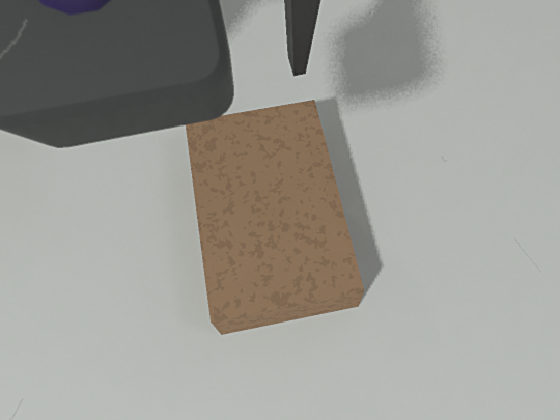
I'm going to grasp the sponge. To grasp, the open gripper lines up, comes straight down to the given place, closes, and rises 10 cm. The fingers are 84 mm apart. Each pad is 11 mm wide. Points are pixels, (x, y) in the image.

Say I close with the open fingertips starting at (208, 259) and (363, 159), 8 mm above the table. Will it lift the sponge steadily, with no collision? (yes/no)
no
